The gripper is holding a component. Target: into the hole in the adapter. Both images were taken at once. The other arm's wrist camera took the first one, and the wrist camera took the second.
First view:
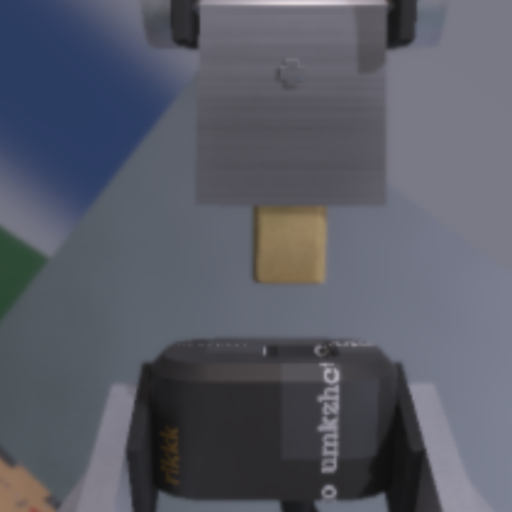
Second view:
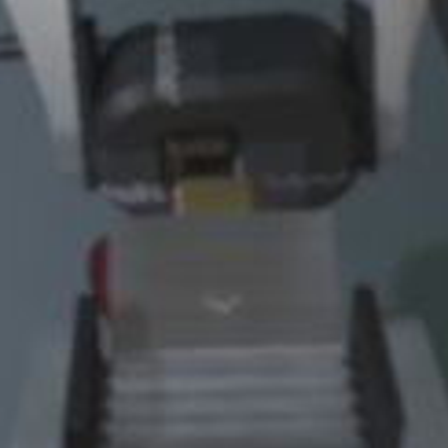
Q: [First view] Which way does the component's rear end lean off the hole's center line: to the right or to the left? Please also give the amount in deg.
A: Right, 0.3 degrees

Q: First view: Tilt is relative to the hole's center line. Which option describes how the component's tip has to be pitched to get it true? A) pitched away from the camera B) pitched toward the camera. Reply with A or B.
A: B

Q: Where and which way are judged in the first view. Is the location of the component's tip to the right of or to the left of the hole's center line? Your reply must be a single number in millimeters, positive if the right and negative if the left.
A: -1

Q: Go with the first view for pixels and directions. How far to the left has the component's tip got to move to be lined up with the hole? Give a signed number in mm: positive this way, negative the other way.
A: -1
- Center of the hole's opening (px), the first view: x=298, y=348
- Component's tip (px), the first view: x=288, y=278
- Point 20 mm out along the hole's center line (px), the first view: x=300, y=192
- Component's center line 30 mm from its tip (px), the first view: x=292, y=28
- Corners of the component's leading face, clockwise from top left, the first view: x=256, y=272, x=320, y=273, x=323, y=284, x=253, y=283
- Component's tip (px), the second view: x=216, y=211
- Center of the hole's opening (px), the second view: x=202, y=165
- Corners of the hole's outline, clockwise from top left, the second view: x=158, y=133, x=240, y=128, x=243, y=196, x=165, y=201
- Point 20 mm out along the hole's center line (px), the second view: x=207, y=266
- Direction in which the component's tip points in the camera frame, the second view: [-0.01, -0.59, 0.81]
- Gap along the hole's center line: 9 mm
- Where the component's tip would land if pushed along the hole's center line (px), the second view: x=214, y=167
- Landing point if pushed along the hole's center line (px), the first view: x=287, y=348
